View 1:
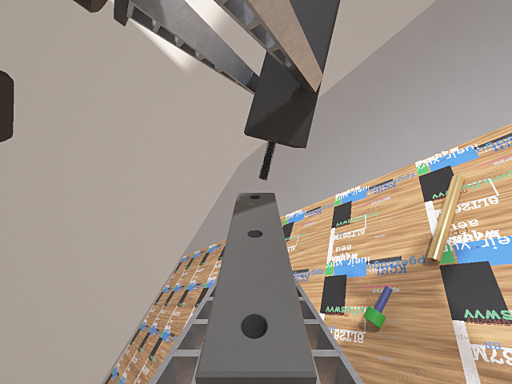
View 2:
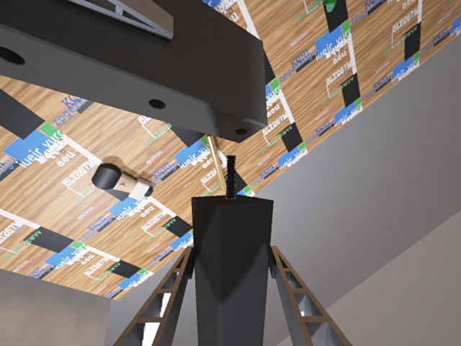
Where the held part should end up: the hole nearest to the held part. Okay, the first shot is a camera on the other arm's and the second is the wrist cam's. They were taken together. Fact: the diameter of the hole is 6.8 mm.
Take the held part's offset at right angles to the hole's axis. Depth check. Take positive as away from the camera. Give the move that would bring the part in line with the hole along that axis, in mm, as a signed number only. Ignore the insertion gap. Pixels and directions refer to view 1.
+3.6

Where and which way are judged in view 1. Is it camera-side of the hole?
Yes.

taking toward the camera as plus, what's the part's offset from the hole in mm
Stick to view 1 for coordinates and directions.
+3.6 mm

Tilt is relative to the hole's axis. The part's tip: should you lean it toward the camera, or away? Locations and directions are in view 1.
away

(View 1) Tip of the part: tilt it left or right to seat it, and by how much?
Right by 14°

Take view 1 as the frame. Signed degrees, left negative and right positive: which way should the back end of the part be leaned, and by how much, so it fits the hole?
-14°

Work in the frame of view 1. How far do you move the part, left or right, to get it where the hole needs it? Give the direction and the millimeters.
4.6 mm left

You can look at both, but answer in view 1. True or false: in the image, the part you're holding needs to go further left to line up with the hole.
True

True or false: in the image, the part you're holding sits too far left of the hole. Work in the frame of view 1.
False
